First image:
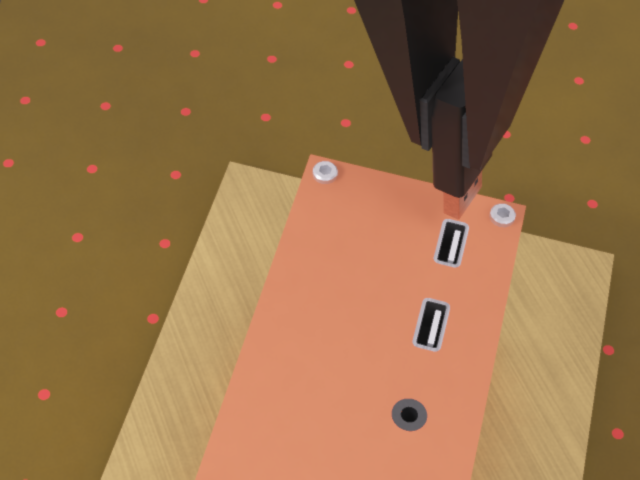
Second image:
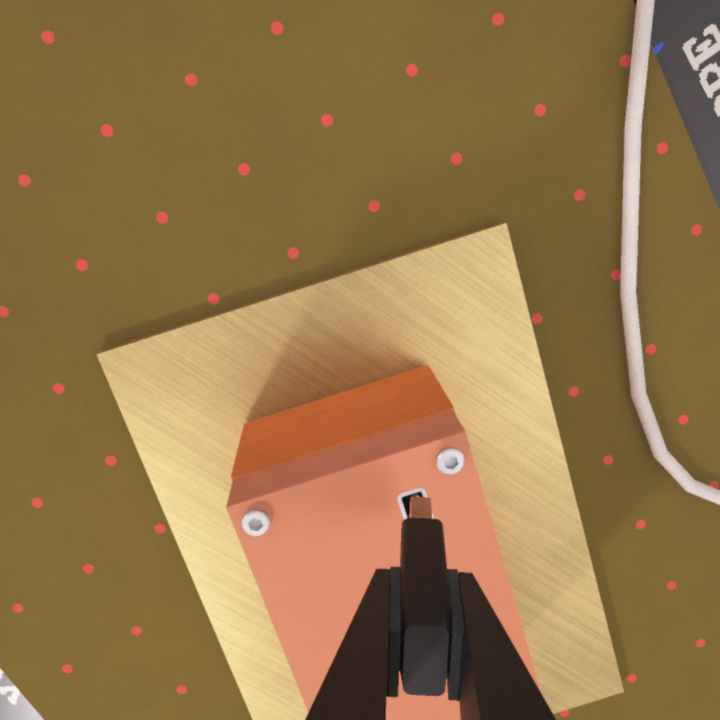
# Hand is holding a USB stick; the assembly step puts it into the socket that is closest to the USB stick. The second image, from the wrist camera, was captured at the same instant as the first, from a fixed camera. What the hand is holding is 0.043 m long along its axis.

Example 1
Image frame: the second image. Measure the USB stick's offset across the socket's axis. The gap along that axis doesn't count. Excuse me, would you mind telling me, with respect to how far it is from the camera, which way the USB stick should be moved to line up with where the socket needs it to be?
Farther from the camera
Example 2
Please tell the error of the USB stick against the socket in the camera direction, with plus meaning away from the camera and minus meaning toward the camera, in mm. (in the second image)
-5.4 mm
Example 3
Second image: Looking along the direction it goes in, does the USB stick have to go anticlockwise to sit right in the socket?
Yes
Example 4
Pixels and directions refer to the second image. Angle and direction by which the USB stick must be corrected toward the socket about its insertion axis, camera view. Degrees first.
18° counterclockwise
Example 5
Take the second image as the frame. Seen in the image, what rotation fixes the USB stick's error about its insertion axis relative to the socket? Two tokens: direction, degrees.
anticlockwise 18
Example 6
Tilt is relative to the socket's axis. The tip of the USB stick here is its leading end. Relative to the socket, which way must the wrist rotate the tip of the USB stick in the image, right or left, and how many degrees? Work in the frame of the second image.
Left, 8 degrees
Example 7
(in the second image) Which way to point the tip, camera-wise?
Away from the camera.
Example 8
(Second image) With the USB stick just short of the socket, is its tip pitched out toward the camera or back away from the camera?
Out toward the camera
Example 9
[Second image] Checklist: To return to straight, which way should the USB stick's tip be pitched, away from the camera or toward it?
The tip should be pitched 2° away from the camera.
